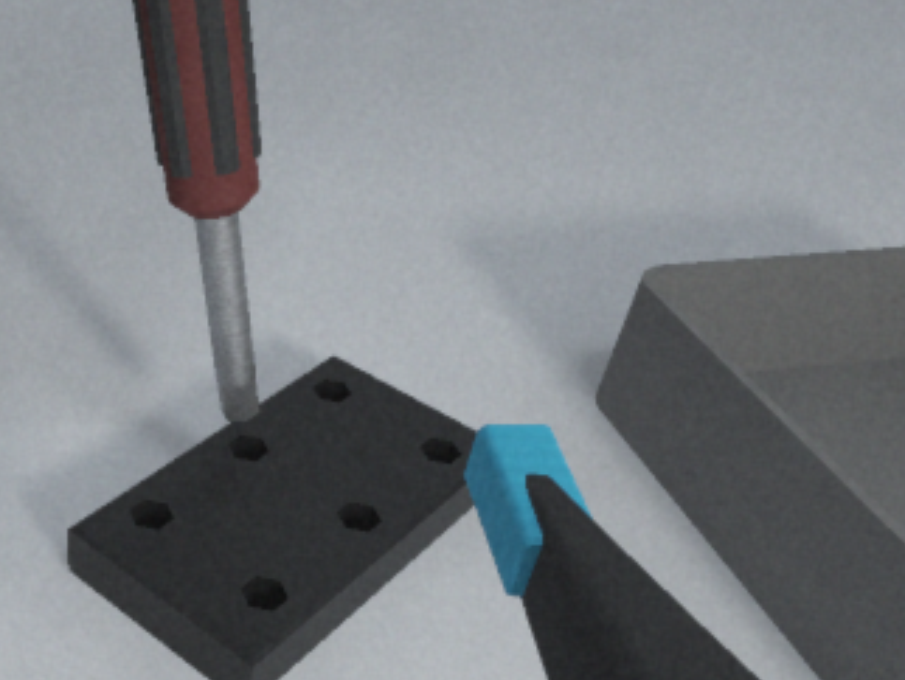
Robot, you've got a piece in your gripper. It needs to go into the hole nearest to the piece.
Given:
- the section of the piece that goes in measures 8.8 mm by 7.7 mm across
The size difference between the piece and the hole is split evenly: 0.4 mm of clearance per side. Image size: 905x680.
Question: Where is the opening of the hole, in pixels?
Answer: [248, 448]
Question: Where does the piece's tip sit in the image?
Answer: [240, 413]
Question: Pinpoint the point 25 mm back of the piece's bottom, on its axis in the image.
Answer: [228, 315]
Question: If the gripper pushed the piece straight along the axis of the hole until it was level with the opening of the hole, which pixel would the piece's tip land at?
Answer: [236, 446]
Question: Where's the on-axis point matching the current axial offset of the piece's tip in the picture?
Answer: [252, 415]
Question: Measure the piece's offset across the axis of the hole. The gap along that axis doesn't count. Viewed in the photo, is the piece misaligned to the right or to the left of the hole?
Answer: Left
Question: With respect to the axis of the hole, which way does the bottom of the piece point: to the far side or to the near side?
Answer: near side
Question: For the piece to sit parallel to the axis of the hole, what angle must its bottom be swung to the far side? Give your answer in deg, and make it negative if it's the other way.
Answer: 2
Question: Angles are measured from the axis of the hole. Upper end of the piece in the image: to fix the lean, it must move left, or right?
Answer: right
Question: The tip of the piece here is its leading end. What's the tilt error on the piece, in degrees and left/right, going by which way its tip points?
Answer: 11° right
